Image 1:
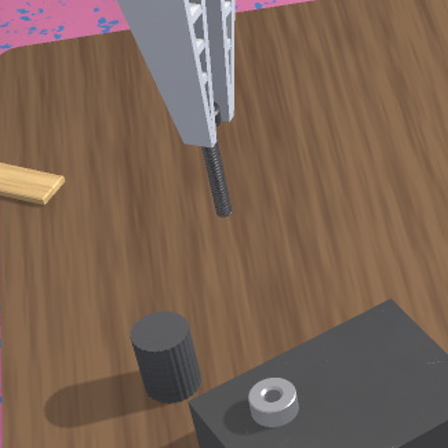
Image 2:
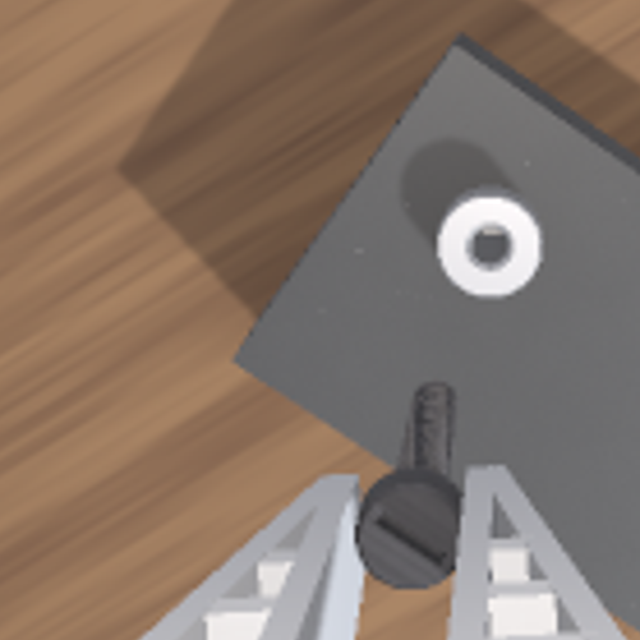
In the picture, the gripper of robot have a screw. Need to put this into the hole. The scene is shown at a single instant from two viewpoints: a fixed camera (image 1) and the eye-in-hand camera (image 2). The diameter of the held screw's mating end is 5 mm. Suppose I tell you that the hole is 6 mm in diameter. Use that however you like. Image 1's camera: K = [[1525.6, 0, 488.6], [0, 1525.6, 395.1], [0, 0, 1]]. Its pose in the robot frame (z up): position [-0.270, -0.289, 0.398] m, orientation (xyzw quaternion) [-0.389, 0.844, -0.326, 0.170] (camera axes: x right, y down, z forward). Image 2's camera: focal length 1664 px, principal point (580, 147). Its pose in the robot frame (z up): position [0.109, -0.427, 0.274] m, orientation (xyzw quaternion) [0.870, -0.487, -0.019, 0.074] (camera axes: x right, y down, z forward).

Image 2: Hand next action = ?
Shift the screw 4.5 mm to the right and 1.0 mm toward the bottom of the picture. Then push it straight in.
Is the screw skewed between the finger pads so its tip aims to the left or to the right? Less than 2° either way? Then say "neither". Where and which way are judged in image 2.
neither
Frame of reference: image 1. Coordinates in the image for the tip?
(224, 212)
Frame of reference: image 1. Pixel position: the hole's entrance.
(272, 394)
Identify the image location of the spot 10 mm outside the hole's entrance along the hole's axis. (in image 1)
(267, 373)
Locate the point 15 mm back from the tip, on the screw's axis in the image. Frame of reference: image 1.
(216, 173)
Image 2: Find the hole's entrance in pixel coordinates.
(489, 246)
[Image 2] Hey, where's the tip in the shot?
(435, 402)
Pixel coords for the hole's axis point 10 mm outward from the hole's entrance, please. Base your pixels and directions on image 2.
(488, 260)
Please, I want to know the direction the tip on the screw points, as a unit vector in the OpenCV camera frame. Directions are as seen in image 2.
[-0.03, -0.15, 0.99]
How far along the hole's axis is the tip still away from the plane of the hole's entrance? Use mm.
84.3 mm
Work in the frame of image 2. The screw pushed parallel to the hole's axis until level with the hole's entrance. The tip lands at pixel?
(460, 240)
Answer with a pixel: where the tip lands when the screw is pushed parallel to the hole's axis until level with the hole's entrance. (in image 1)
(263, 402)
